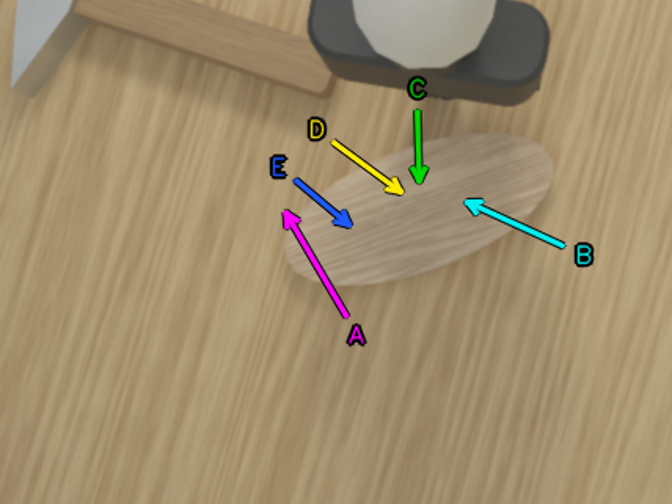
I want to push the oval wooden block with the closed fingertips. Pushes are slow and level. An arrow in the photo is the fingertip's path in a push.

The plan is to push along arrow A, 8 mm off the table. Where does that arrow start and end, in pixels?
From (346, 315) to (286, 213)

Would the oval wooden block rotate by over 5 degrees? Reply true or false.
true
